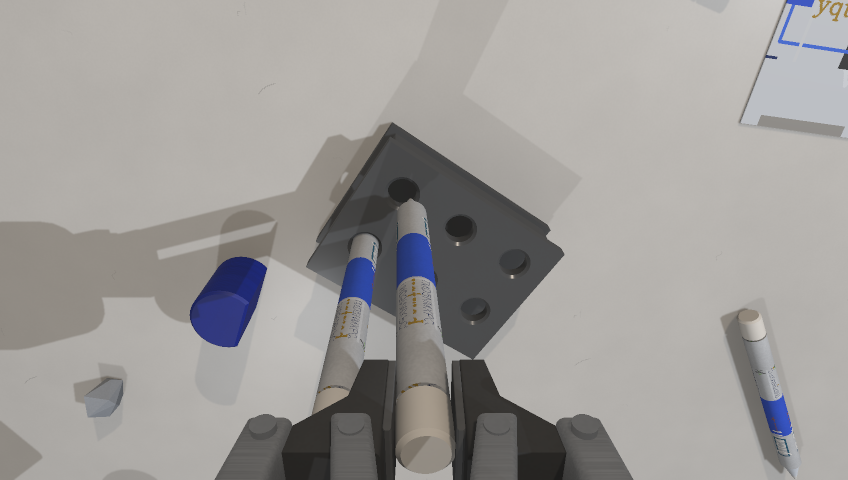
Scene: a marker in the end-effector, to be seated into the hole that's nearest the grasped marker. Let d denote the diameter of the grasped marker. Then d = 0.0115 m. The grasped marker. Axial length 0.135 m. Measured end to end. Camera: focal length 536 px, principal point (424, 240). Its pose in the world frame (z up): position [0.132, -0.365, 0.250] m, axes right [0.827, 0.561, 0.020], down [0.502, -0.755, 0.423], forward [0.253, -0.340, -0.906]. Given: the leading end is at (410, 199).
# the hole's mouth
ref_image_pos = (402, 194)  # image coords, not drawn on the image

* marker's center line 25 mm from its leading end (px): (412, 223)
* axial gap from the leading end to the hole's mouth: 0.2 mm
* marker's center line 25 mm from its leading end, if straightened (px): (410, 223)
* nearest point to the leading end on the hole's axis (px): (402, 194)
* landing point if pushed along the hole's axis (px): (410, 199)
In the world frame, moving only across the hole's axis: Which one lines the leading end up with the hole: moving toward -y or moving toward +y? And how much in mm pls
0.0 mm
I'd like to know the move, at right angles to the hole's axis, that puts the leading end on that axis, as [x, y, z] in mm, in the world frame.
[-4.2, 0.0, 0.0]
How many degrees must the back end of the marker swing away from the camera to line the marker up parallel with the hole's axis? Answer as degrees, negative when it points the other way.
0
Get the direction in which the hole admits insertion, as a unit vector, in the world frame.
[0.00, 0.00, -1.00]
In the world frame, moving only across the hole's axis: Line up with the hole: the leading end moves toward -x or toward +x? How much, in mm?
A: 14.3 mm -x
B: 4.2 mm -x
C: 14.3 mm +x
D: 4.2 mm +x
B
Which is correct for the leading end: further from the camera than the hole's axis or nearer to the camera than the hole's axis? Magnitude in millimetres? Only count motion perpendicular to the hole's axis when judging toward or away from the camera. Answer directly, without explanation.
further, 2.2 mm
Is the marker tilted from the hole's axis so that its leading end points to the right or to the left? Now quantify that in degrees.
left, 1°
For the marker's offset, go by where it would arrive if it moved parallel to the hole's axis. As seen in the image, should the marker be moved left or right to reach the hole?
Left
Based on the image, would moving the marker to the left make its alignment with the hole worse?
No
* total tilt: 1°
